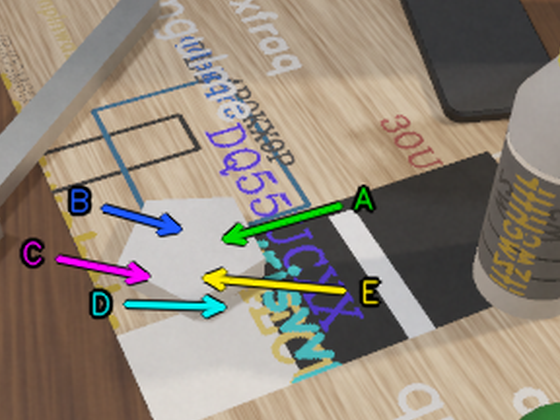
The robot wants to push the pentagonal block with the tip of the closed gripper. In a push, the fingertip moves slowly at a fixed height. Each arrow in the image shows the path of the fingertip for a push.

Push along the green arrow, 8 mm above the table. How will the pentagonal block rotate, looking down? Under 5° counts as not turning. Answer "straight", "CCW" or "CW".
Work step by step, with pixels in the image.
The push goes from (339, 206) to (226, 238).
In the image, it goes mostly left.
The center of mass is at (191, 252).
The push's line passes through the center of mass.
Pushing left, through the center of mass, slides it with almost no turn.
Answer: straight
